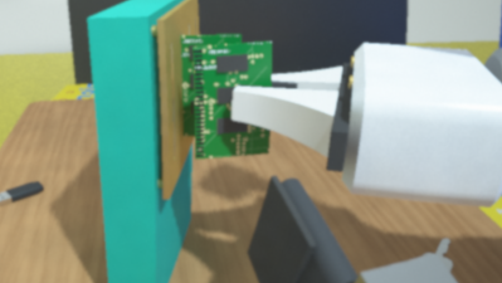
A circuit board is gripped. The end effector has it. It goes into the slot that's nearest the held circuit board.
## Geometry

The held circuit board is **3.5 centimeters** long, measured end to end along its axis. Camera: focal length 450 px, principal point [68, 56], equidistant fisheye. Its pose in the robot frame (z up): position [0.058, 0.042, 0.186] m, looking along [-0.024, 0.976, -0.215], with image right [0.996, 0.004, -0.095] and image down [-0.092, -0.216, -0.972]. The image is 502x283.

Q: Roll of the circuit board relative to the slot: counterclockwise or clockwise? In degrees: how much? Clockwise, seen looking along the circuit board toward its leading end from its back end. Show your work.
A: Across its leading end, its midline runs from [192, 48] to [195, 157]
Matched to the slot, that would run from [192, 48] to [195, 156]
So it's rolled about 1° clockwise
Answer: clockwise, 1 deg

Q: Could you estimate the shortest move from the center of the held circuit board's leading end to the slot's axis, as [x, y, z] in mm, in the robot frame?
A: [0.2, 0.4, 0.2]

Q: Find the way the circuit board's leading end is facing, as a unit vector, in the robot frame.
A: [-0.99, 0.16, -0.01]

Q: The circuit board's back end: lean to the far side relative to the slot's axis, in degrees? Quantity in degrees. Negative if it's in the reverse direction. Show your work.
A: If it were straight, the circuit board would be seen about 82° from end-on
It's seen about 95° from end-on
Its back end leans 95 - 82 = 13° to the far side, so its leading end points to the near side
Answer: 13

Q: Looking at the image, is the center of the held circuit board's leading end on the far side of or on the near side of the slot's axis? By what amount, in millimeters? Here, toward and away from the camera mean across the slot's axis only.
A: Unclear from this view: probably between 3.0 mm to the near side and 10.0 mm to the far side. I'd look again from closer, or from another side.

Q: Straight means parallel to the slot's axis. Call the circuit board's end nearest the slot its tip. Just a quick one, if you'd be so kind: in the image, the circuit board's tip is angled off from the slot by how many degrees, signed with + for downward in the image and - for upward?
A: +5°

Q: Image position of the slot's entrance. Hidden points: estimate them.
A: [173, 103]

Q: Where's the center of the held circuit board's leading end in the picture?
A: [194, 104]

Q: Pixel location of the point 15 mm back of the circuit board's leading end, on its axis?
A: [228, 102]

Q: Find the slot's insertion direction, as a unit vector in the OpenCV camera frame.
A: [-0.91, 0.00, 0.42]

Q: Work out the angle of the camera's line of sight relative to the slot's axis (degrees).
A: 79 deg

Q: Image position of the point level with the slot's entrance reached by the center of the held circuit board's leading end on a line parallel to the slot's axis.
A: [173, 104]
